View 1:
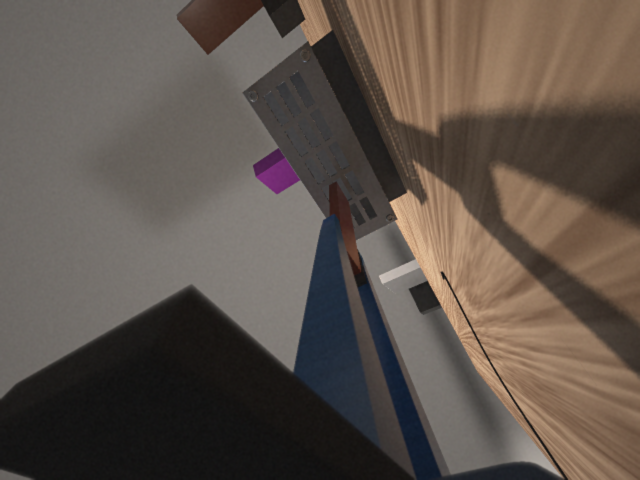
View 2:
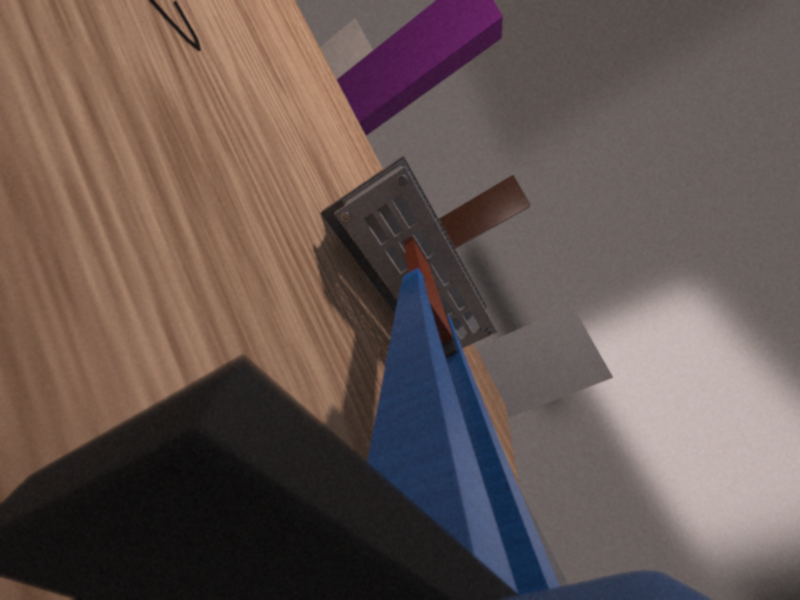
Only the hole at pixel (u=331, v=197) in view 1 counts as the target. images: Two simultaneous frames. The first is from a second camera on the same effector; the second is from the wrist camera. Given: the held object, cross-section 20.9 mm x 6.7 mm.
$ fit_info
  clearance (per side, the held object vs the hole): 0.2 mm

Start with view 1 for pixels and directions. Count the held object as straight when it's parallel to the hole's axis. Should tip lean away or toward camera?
away
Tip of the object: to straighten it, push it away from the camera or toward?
Away
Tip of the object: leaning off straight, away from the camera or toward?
Toward
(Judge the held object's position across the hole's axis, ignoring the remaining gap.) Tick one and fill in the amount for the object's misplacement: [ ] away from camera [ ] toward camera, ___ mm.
Toward camera, 3 mm
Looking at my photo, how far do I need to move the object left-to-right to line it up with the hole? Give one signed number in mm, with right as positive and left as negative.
-7 mm
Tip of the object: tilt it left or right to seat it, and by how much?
Left by 2°
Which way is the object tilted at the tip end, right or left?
Right
